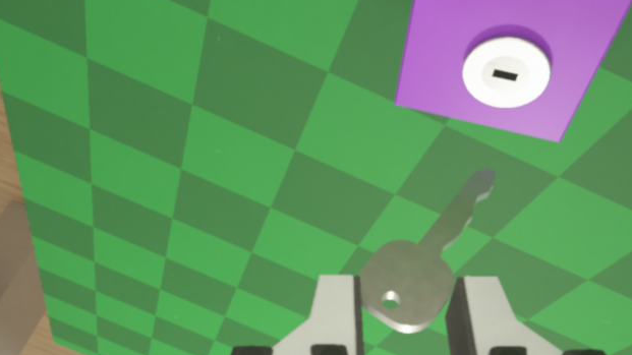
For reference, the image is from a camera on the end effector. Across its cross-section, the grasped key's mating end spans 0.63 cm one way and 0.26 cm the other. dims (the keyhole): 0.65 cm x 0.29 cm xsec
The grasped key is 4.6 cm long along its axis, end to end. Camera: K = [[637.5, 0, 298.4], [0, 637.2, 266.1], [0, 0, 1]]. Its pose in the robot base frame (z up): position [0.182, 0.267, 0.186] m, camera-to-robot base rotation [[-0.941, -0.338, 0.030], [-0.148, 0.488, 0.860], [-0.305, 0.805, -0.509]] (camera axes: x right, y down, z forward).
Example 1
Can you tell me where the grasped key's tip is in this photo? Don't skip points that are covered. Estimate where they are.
(491, 173)
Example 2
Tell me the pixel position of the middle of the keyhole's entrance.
(505, 75)
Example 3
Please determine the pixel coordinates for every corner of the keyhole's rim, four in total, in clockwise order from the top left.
(494, 68), (519, 73), (515, 82), (491, 76)
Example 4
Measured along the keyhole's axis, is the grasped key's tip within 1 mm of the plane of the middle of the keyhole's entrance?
no
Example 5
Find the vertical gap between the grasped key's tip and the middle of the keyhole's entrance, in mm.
34 mm
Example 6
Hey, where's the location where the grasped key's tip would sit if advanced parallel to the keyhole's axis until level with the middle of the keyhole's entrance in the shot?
(510, 80)
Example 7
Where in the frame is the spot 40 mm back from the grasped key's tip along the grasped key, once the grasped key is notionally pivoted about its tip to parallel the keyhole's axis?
(461, 315)
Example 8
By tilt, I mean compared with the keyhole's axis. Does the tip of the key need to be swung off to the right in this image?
No.
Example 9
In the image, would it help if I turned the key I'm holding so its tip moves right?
No
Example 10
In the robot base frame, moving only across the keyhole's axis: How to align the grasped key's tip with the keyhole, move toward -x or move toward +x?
+x
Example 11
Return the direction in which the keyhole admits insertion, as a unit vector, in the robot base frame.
[0.00, 0.00, -1.00]
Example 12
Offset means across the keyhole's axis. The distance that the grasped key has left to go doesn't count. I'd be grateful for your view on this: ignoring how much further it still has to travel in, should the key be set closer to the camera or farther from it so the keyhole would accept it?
closer
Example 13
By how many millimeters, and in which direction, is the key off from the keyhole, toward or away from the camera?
1 mm away from the camera
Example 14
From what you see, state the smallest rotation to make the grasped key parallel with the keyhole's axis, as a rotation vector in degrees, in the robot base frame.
[9, -19, 0]
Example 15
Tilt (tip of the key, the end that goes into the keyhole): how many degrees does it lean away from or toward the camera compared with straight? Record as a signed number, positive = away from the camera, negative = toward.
-4°
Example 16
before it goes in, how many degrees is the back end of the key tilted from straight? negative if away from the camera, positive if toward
-4°
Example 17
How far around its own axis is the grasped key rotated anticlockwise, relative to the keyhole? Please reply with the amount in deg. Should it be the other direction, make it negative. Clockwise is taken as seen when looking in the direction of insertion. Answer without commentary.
+2
